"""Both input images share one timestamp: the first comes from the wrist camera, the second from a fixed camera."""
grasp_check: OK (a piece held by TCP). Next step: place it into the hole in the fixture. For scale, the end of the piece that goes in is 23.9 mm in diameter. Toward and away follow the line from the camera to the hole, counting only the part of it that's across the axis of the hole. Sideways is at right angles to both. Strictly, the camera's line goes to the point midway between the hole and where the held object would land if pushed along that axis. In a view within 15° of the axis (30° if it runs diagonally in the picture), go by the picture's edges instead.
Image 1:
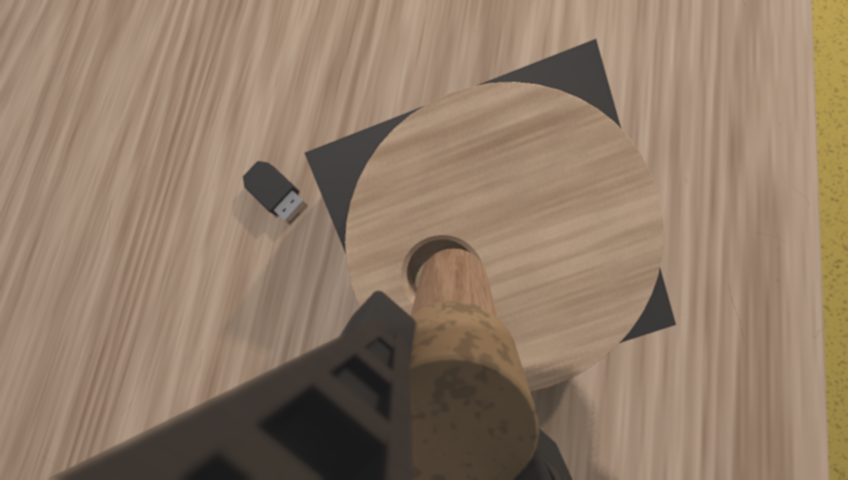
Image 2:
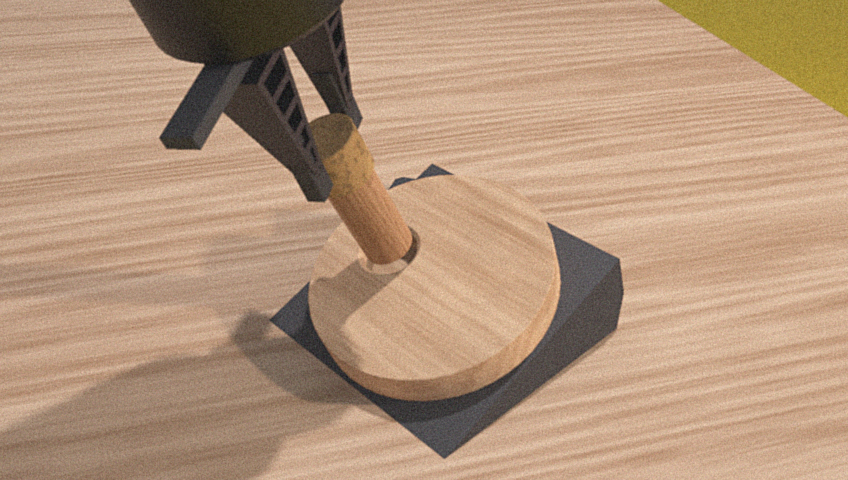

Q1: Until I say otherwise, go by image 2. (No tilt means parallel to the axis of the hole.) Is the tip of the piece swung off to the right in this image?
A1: Yes.
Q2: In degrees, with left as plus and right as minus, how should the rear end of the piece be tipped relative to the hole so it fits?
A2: -5°
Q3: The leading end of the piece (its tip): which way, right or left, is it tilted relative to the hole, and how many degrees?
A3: Right, 5°
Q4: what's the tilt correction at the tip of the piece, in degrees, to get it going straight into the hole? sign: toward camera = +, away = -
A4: -2°
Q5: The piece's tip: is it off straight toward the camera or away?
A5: Toward, by 2°.
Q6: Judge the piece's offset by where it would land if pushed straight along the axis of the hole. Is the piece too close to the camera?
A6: Yes.
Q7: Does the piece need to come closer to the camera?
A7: No.
